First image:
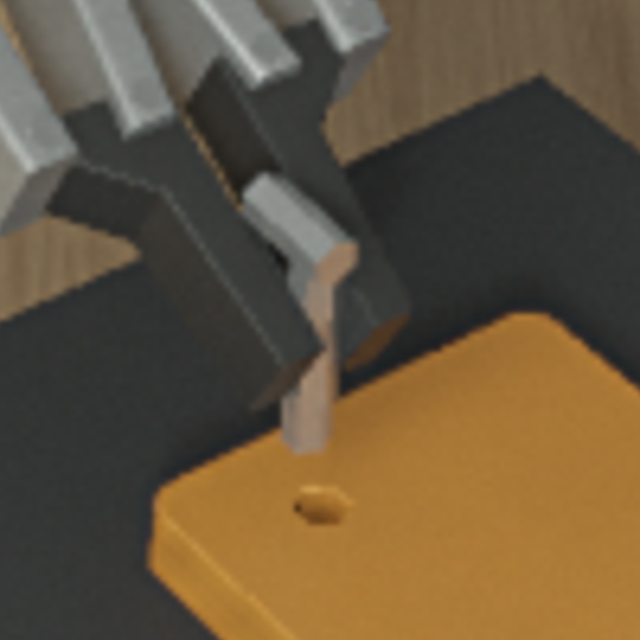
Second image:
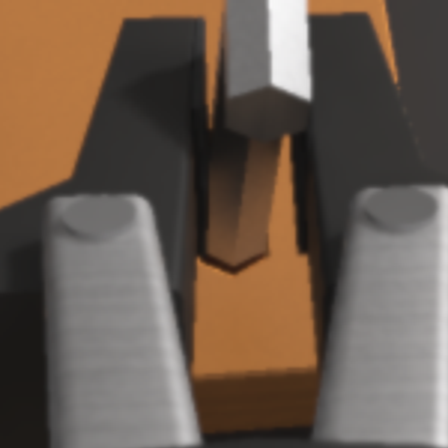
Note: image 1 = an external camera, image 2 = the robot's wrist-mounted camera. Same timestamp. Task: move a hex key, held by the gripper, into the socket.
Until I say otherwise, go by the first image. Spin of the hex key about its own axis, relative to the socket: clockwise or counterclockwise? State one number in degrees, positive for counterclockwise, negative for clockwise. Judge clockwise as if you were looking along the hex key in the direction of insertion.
-3
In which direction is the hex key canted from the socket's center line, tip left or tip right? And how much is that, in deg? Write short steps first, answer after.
Tip at (305,438)
30 mm back along its center line: (317,265)
If it were straight, that would be at (336,257)
The difference has a component of 17.2 px left
At about 8.17 px/mm, that's 17.2 / 8.17 = 2.1 mm
Its top leans asin(2.1 / 30) = 4° that way, so its tip points right
Answer: Right, 4°
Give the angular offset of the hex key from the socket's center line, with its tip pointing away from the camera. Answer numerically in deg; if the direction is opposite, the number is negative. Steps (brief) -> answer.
If it were straight, the hex key would be seen about 48° from end-on
It's seen about 44° from end-on
Its top leans 48 - 44 = 4° closer to the camera, so its tip points farther from the camera
Answer: +4
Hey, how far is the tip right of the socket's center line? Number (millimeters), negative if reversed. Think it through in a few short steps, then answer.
Tip at (305,438), socket at (322,505)
Gap along the axis ≈ 8.0 mm
Pushed straight in, it lands at (297,483)
Its miss has a component of 27.5 px left
Scale that way ≈ 7.62 px/mm
Offset = 27.5 / 7.62 = 3.6 mm
Answer: -3.6
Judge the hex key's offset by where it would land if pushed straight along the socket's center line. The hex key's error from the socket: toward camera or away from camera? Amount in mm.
Away from camera, 3.4 mm.
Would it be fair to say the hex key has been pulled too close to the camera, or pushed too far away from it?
pushed
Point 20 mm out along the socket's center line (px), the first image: (342,390)
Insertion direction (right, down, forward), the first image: [-0.05, 0.61, 0.79]
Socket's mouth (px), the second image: (231,241)
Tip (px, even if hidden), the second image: (232,237)
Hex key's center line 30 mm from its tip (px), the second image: (260,20)
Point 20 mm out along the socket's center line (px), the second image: (225,114)
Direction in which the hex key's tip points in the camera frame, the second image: [-0.11, 0.66, 0.74]
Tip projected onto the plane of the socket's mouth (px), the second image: (234,284)
